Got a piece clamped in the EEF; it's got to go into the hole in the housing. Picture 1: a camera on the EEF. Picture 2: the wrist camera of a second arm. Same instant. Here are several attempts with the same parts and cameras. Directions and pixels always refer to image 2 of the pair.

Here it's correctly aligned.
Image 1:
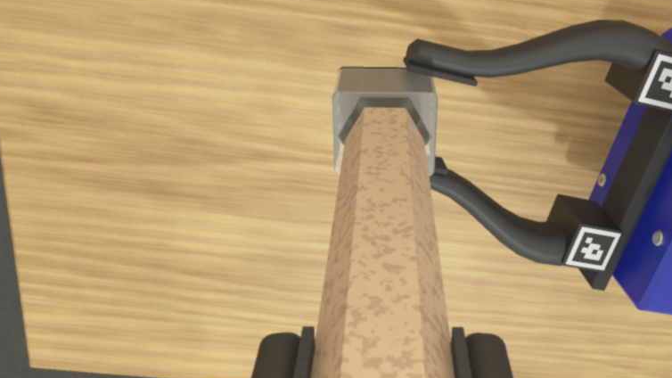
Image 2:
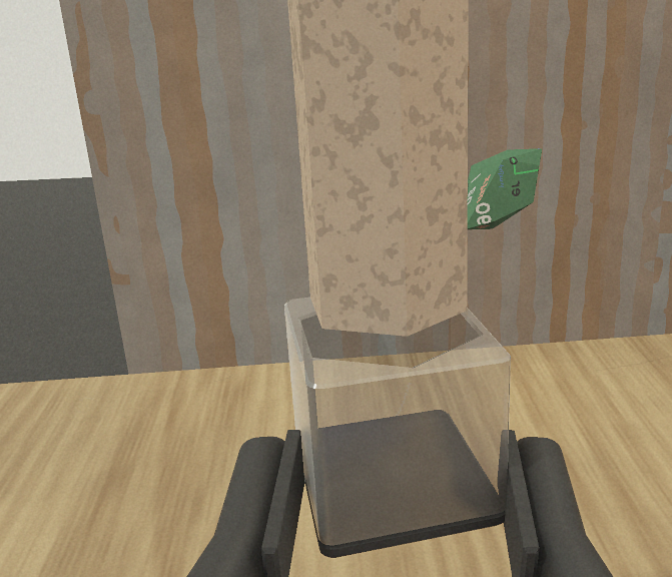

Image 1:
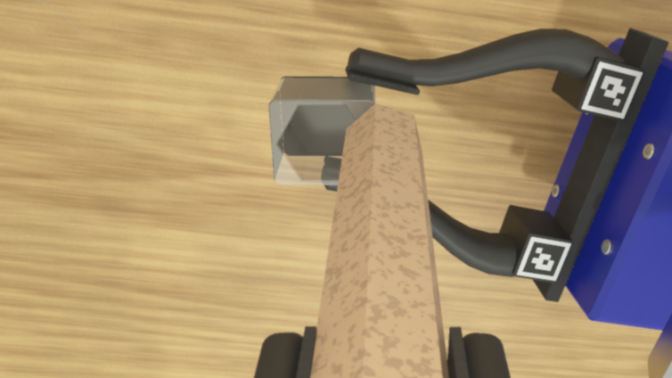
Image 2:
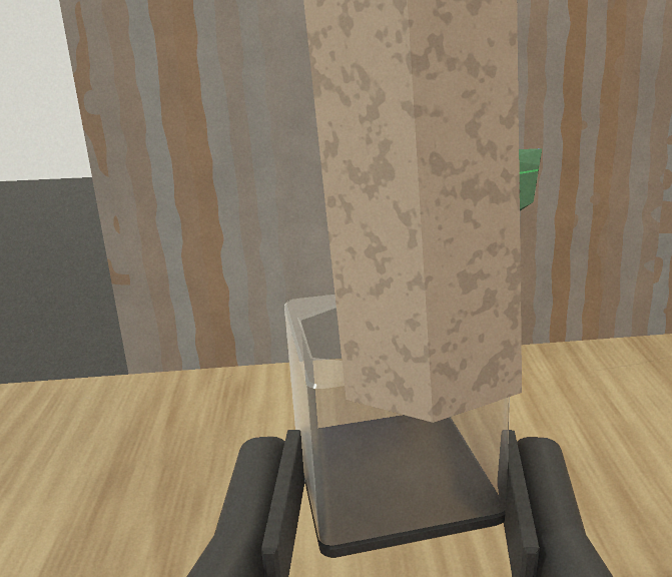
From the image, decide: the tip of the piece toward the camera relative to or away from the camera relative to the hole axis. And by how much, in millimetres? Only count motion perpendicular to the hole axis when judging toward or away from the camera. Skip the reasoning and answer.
16 mm toward

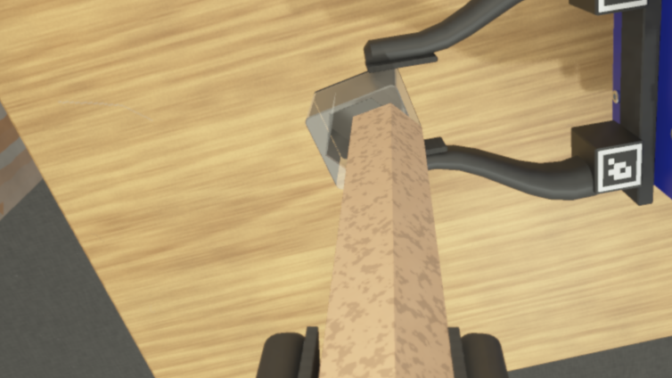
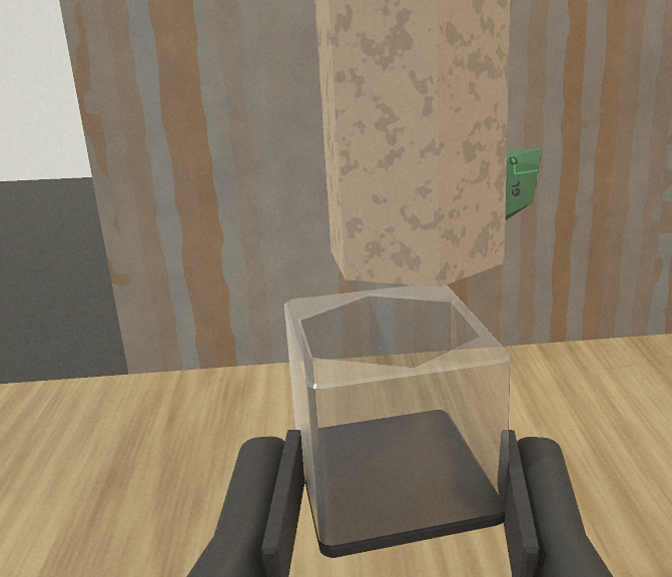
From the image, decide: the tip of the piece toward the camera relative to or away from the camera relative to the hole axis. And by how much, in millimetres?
6 mm toward

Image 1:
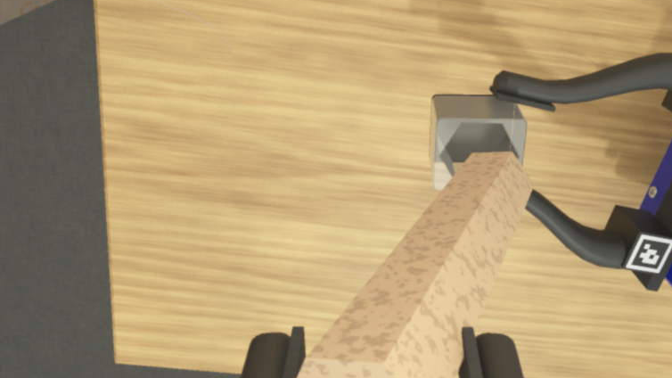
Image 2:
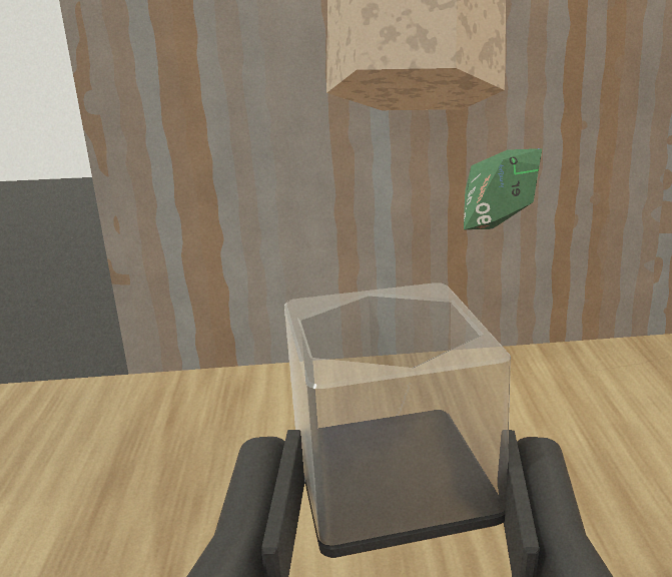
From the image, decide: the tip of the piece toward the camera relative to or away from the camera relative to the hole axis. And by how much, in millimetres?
1 mm away

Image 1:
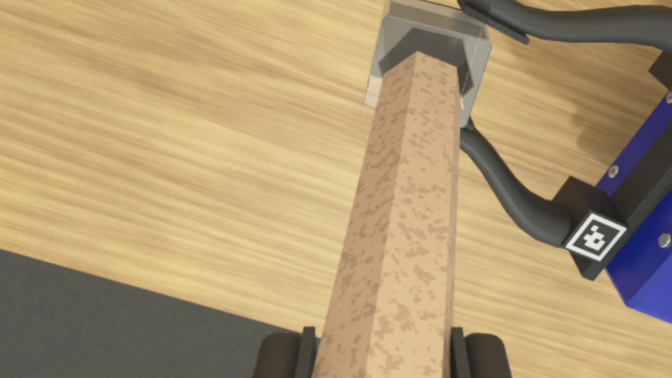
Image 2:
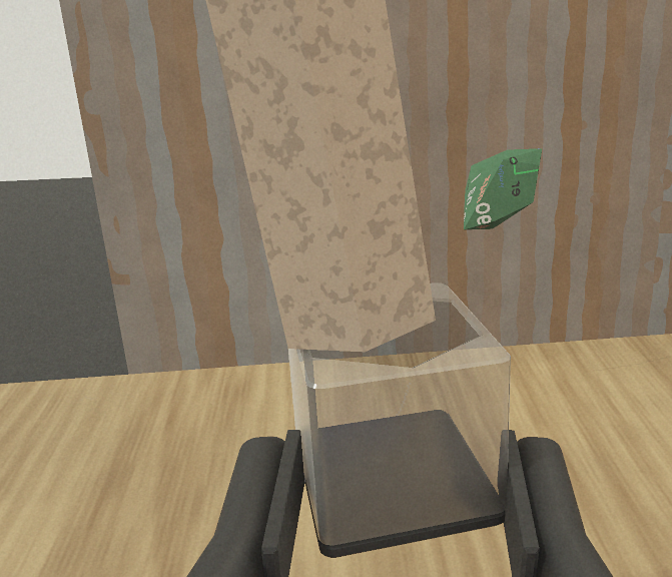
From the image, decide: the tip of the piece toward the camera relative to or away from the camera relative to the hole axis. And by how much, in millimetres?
1 mm toward

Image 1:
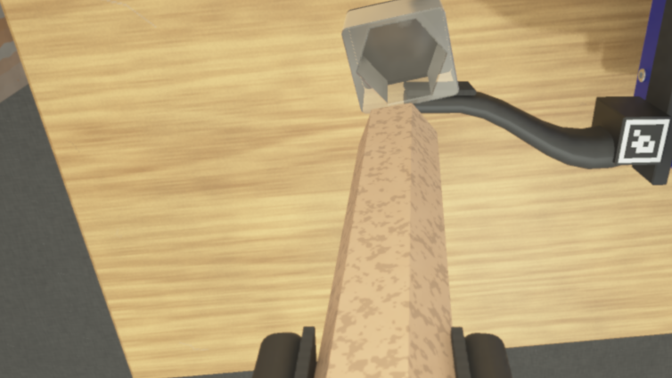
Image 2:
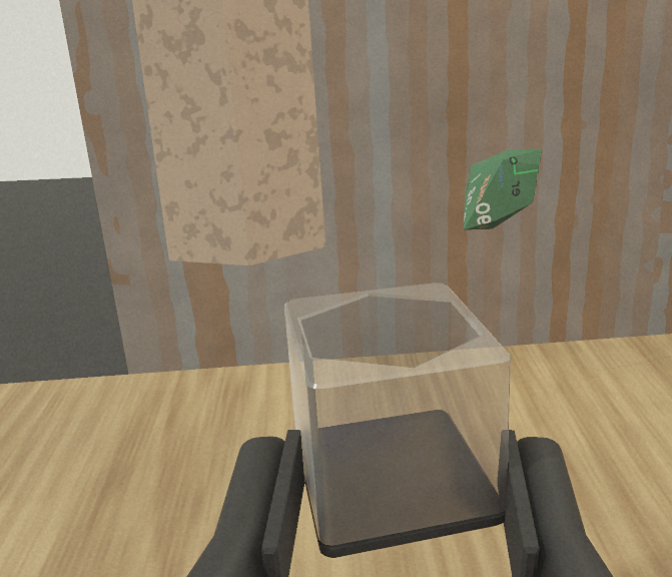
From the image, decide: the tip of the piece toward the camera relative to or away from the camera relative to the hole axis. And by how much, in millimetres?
3 mm away
